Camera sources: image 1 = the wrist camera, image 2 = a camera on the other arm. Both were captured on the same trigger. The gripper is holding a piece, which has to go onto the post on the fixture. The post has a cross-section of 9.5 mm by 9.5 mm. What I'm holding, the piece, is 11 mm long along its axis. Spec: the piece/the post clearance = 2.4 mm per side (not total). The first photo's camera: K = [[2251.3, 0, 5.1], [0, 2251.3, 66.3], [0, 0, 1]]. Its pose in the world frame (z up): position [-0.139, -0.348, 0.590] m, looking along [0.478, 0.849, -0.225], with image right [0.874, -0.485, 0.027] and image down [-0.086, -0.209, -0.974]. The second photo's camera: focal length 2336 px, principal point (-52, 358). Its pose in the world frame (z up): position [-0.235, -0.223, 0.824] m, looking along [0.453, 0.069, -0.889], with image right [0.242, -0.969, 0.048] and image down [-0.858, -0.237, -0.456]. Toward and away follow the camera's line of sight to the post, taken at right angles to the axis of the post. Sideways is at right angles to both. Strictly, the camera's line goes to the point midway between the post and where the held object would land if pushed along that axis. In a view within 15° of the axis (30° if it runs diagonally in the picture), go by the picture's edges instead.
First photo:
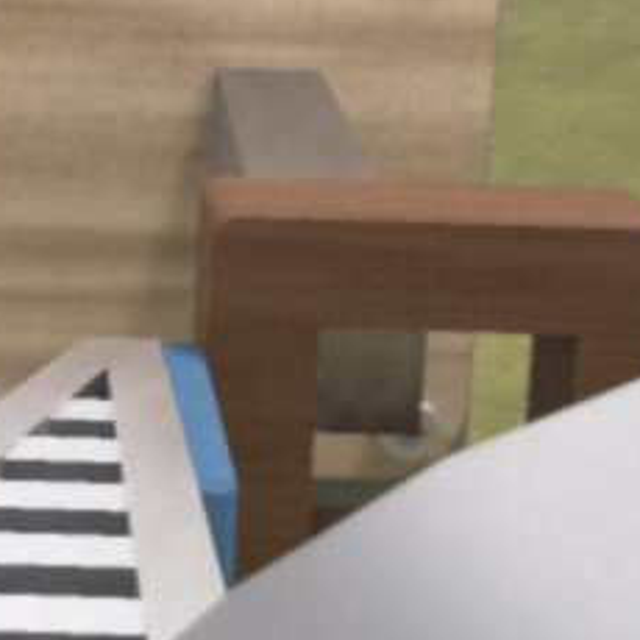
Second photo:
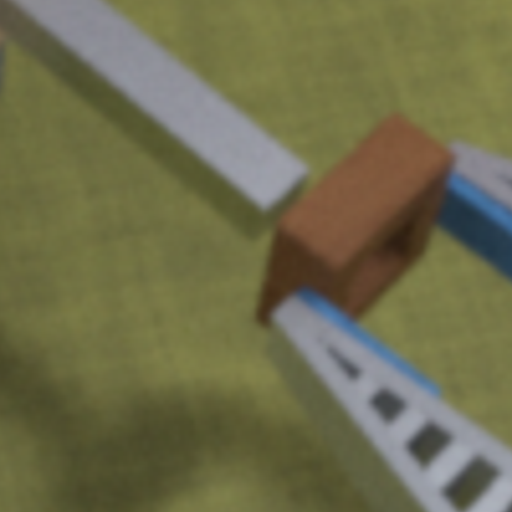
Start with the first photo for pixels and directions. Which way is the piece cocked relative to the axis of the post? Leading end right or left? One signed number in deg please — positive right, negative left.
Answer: -2
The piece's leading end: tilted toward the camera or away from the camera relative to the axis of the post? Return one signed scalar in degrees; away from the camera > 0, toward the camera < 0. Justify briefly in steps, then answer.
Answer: If it were straight, the piece would be seen about 23° from end-on
It's seen about 20° from end-on
Its back end leans 23 - 20 = 3° toward the camera, so its leading end points away from the camera
Answer: 3
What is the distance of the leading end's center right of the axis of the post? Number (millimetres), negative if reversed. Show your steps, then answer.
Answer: Leading end at (409, 395), post at (349, 363)
Gap along the axis ≈ 5.2 mm
Pushed straight on, it lands at (397, 365)
Its miss has a component of 44.1 px right
Scale that way ≈ 15.91 px/mm
Offset = 44.1 / 15.91 = 2.8 mm
Answer: 2.8
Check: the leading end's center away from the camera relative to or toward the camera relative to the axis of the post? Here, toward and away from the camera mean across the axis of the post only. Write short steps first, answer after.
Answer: The first photo: leading end at (409, 395), post at (349, 363)
The second photo: leading end at (322, 217), post at (281, 206)
Let g be the gap along the axis, d the offset away from the first photo's camera, and s the offset to the right in the first photo
s ≈ 2.8 mm
In the first photo it looks 3.0 mm out along the axis: 0.37 g + 0.93 d - 0.02 s = 3.0
In the second photo it looks 5.4 mm out along the axis: 0.97 g + 0.23 d + 0.03 s = 5.4
Solving: g = 5.2 mm, d = 1.2 mm
Answer: Away
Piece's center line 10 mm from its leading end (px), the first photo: (438, 449)
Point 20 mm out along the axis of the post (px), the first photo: (393, 492)
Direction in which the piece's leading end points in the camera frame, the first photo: [0.01, -0.16, 0.99]
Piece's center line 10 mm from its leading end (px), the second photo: (377, 258)
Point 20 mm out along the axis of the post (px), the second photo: (389, 295)
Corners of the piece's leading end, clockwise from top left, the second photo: (274, 222), (397, 107), (367, 212), (251, 322)
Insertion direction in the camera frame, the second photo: [-0.71, -0.64, 0.29]
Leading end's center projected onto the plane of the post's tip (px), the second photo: (295, 194)
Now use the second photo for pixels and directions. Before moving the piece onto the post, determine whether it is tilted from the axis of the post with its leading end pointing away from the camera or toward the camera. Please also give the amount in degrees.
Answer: 3° away
